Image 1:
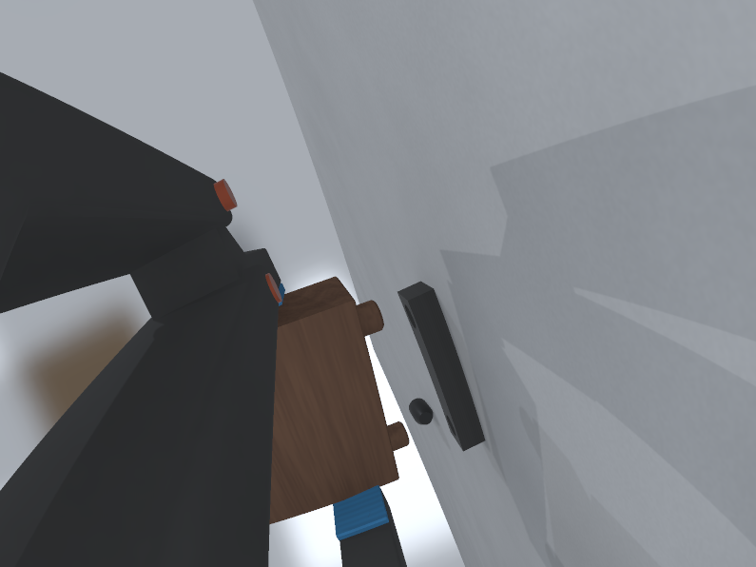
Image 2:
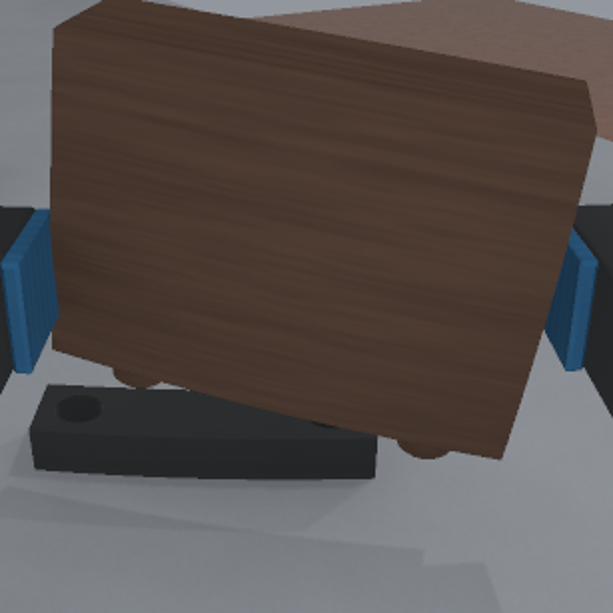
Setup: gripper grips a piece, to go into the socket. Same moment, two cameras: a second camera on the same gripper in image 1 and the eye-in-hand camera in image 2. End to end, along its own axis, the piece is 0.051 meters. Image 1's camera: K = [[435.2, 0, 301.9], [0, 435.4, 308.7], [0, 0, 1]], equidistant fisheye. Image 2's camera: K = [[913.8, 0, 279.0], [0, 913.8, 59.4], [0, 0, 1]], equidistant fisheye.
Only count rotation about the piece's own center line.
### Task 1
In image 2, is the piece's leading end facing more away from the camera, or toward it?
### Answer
Away

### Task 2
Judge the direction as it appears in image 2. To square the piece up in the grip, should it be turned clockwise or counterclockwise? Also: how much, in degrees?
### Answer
14° counterclockwise

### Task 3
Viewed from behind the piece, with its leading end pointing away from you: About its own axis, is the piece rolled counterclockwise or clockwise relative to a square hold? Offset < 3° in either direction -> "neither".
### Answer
Clockwise

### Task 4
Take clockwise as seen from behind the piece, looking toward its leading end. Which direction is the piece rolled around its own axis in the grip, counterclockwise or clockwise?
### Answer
Clockwise

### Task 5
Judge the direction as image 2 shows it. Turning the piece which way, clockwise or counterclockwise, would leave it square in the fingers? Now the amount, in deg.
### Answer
14° counterclockwise
